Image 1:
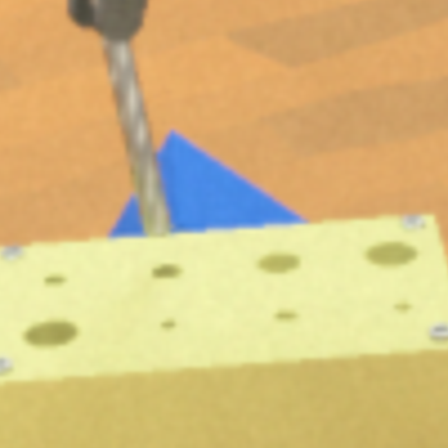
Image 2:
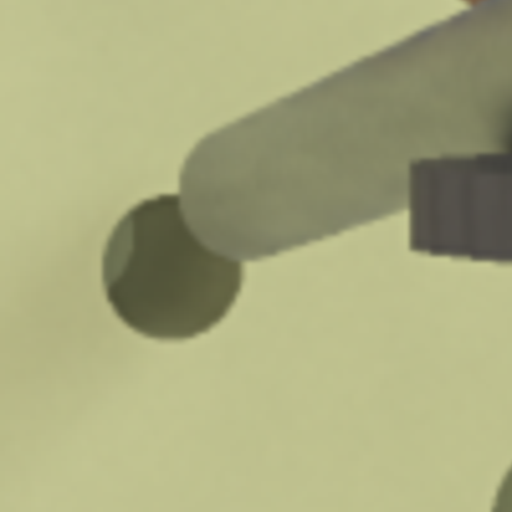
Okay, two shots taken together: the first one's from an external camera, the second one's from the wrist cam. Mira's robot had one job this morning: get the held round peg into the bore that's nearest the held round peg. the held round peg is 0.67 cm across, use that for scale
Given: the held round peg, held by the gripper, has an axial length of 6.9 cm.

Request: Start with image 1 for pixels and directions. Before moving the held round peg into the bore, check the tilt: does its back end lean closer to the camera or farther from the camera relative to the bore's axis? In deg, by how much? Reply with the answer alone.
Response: farther, 6.6°

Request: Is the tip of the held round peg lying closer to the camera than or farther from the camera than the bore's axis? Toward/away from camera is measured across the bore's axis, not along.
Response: farther
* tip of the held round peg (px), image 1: (159, 234)
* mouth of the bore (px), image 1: (166, 271)
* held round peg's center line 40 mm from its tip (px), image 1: (122, 72)
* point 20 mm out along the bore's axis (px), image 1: (160, 194)
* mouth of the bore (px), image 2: (173, 267)
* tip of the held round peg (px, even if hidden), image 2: (240, 194)
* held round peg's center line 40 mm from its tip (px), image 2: (472, 98)
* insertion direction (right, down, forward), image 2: [-0.33, 0.00, 0.94]
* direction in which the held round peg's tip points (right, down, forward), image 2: [-0.28, 0.16, 0.95]
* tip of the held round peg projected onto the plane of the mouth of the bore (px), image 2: (197, 184)
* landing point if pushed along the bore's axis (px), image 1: (161, 263)

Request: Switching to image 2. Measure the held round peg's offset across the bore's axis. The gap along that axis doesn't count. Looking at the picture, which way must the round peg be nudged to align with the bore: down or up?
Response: Down

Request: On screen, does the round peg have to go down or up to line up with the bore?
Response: Down
